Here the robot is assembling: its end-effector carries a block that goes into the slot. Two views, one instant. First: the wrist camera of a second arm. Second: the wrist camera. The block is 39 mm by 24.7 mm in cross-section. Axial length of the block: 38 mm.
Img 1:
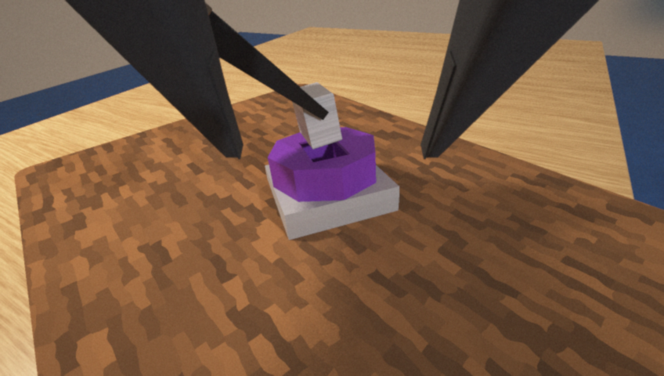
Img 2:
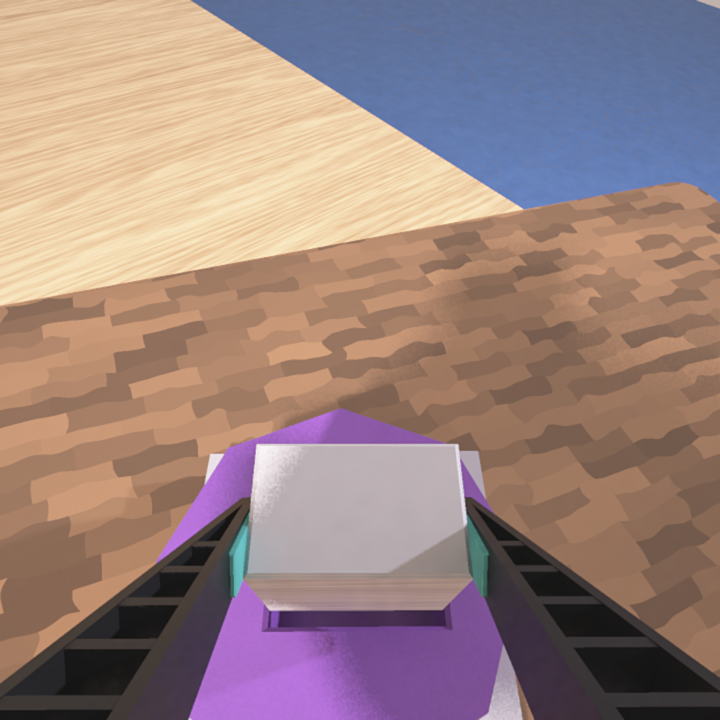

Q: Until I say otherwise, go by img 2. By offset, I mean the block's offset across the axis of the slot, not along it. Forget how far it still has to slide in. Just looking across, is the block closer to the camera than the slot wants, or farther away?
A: closer
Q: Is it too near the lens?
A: Yes
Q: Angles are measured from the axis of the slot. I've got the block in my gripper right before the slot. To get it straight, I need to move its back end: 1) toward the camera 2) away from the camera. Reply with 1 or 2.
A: 2
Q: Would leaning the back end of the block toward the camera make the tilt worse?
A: Yes
